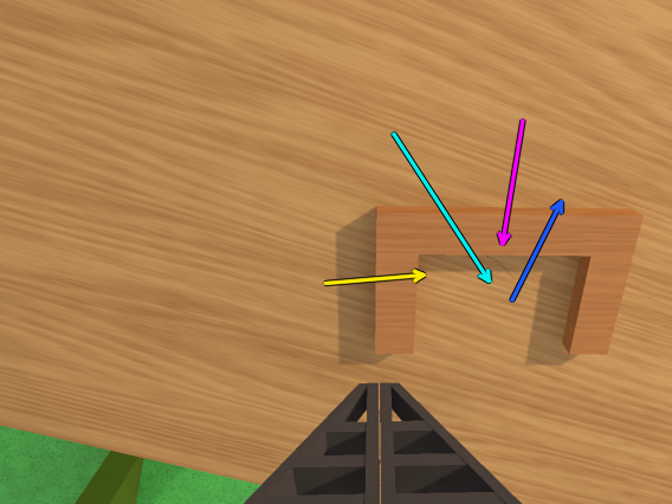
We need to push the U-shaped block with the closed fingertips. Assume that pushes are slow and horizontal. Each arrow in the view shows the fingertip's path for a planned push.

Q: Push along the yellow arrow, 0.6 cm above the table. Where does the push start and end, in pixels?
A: From (325, 283) to (423, 275)

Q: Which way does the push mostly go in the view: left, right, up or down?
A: right

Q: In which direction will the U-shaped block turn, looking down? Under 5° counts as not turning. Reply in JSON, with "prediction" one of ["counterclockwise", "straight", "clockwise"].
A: {"prediction": "straight"}
